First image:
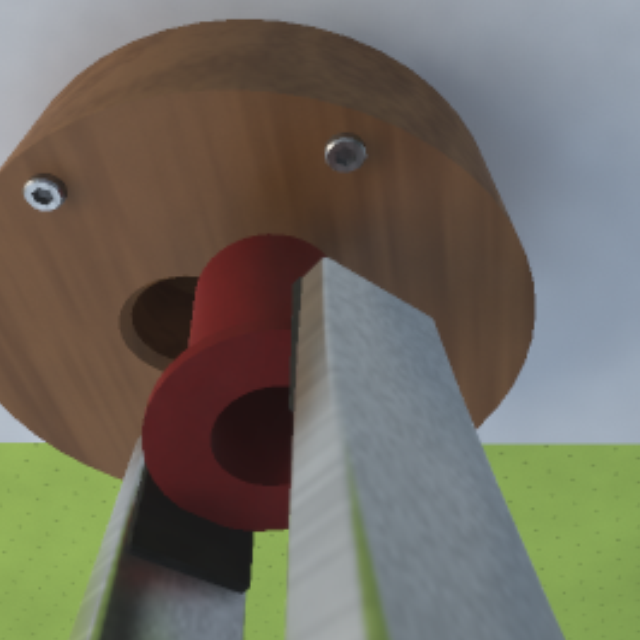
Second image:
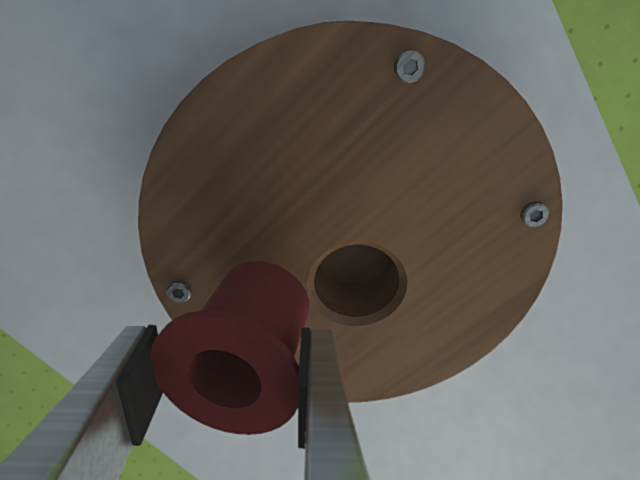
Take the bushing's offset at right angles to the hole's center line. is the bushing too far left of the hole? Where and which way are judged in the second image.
yes

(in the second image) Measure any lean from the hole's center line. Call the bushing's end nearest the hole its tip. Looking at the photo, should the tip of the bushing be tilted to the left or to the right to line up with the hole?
To the left.

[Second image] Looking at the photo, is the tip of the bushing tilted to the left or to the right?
To the right.

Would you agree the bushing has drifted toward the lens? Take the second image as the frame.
Yes

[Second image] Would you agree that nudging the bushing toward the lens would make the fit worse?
Yes

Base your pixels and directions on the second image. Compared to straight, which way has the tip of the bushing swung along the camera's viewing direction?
Toward the camera

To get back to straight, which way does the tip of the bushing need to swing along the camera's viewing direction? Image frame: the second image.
Away from the camera
